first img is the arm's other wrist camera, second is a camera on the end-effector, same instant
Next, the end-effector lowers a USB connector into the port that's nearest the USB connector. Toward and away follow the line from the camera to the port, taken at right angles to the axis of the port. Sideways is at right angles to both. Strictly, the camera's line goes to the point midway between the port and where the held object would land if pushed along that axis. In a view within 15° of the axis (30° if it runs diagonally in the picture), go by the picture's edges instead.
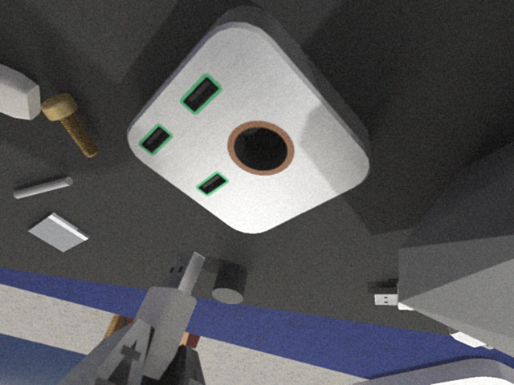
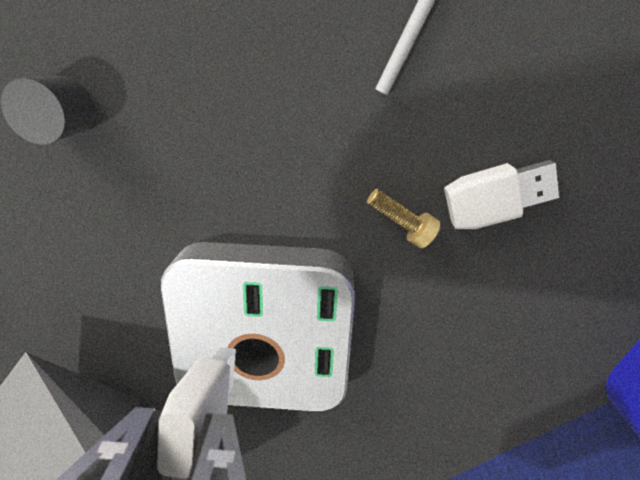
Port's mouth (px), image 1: (212, 184)
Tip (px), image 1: (189, 256)
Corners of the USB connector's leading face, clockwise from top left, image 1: (174, 253), (194, 251), (206, 258), (185, 260)
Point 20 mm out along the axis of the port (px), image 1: (197, 224)
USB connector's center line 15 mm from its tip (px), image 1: (168, 302)
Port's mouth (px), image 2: (253, 299)
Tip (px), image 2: (226, 367)
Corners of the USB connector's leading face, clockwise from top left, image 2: (220, 346), (235, 348), (232, 388), (217, 385)
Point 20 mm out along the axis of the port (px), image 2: (239, 335)
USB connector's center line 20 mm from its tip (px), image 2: (200, 408)
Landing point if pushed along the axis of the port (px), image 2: (250, 301)
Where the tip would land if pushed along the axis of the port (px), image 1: (215, 184)
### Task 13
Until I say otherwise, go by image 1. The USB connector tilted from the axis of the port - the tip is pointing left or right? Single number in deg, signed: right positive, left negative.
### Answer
5
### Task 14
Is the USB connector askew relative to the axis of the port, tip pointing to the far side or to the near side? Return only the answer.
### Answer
Near side
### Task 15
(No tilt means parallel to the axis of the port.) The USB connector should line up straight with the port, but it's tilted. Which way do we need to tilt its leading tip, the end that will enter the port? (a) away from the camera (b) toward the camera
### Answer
a
